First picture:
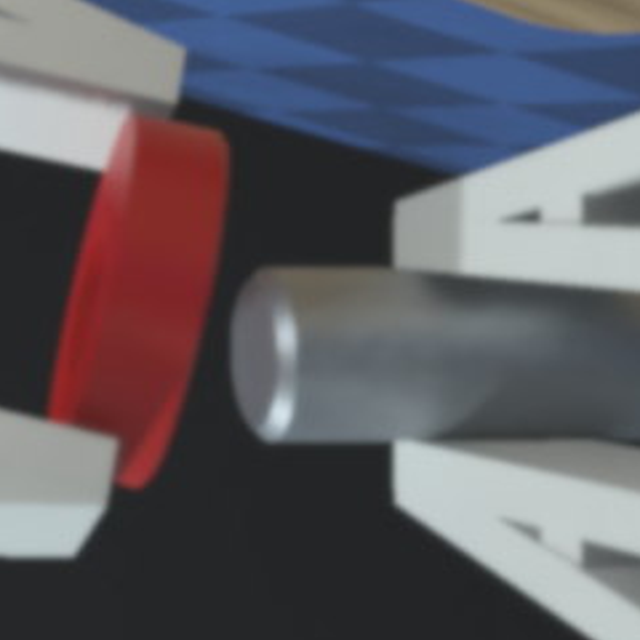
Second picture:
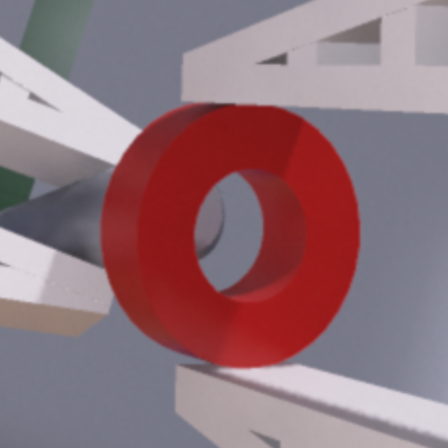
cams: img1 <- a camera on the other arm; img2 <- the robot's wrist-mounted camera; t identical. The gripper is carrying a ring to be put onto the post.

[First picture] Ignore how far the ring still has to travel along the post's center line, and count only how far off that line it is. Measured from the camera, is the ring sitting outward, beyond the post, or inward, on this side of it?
Outward
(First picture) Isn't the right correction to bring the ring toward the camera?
Yes
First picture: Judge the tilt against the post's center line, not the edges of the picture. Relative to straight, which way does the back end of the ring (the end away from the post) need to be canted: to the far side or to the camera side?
Camera side
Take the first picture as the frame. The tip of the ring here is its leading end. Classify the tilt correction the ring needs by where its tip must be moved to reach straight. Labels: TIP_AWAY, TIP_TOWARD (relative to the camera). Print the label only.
TIP_AWAY
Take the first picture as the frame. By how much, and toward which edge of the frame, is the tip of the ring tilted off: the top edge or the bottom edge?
14° toward the bottom edge
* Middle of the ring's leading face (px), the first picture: [179, 310]
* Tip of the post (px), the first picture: [254, 354]
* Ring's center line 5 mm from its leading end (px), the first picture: [103, 292]
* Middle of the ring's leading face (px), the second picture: [209, 228]
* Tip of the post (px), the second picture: [178, 204]
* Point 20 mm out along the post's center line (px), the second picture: [310, 162]
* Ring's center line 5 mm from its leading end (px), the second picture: [244, 234]
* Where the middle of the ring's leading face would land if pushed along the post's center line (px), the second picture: [182, 236]
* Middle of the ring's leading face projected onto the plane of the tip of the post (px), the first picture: [248, 309]
